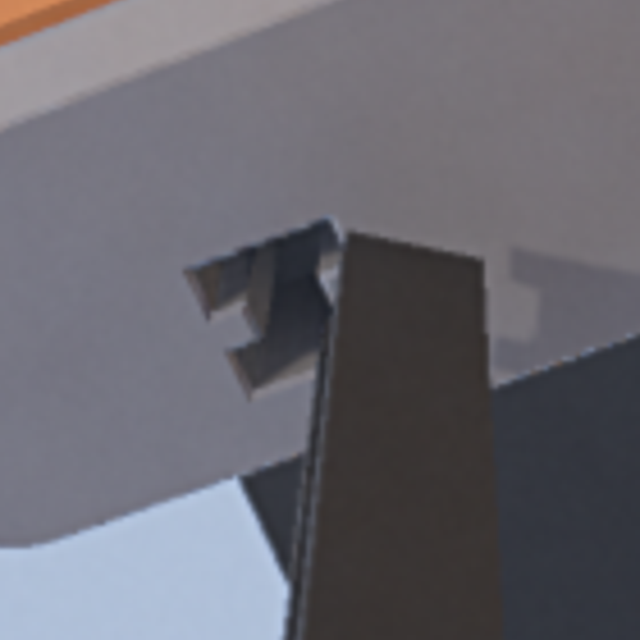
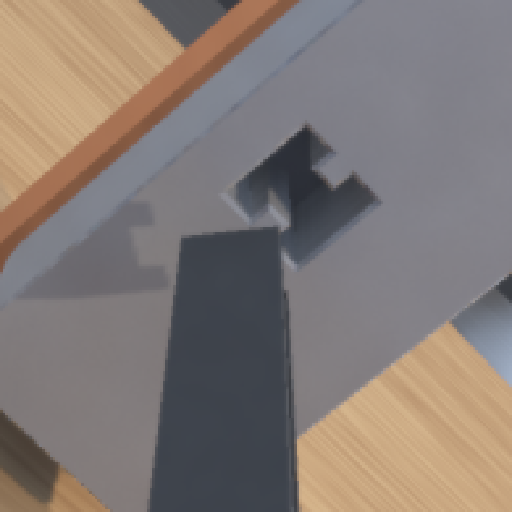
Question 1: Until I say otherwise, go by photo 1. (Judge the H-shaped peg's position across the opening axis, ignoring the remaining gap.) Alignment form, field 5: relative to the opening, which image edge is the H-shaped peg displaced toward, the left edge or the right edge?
Right edge

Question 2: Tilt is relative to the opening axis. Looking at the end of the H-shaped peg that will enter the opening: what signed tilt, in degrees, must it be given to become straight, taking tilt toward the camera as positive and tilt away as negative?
2°

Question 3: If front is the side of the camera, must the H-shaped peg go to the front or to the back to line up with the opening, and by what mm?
To the back, 5.7 mm.

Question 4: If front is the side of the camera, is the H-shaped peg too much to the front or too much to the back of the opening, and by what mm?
Too much to the front, 5.7 mm.

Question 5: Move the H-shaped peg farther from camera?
Yes

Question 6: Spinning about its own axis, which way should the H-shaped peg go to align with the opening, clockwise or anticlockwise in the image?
It should go anticlockwise.
